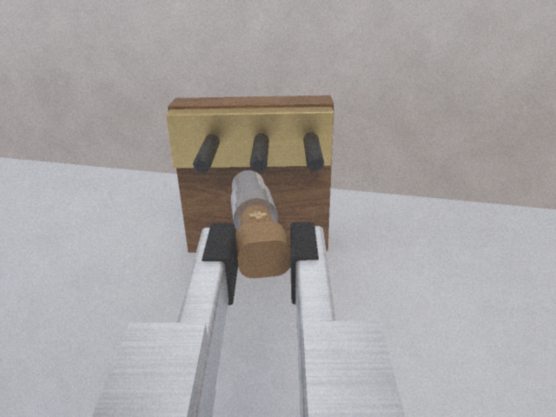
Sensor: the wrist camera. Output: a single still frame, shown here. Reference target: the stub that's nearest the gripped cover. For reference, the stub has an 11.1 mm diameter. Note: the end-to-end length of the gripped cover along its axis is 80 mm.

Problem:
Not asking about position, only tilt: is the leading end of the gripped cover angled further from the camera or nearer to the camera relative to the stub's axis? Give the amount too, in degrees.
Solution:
Further, 4.9°

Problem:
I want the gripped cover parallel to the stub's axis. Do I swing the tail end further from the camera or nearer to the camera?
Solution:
Further

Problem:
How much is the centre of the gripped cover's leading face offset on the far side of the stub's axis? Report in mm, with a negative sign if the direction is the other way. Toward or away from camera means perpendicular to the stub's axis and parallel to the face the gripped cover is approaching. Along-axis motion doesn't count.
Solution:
+0.7

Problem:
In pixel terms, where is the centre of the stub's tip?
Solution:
(258, 165)

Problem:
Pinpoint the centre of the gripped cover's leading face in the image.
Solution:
(248, 185)

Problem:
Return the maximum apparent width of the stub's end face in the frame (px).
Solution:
11 px

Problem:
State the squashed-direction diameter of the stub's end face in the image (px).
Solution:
11 px

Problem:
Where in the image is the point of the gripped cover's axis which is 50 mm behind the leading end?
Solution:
(257, 225)

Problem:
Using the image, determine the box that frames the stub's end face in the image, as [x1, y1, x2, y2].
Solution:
[252, 160, 264, 170]

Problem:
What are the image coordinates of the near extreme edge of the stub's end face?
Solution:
(259, 160)

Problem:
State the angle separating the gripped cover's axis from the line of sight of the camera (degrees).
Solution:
21.5°

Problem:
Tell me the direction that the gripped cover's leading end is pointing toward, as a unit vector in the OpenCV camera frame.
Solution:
[-0.15, -0.41, 0.90]

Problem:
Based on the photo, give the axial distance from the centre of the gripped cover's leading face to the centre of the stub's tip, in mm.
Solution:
29.7 mm

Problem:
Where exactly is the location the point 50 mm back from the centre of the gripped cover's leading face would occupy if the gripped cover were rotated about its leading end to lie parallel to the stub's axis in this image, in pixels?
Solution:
(240, 232)

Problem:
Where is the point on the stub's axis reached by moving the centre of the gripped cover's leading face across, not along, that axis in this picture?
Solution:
(255, 185)

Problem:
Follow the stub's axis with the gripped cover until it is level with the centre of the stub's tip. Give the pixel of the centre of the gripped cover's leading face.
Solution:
(251, 165)

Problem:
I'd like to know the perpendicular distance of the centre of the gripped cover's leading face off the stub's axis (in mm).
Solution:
4.3 mm
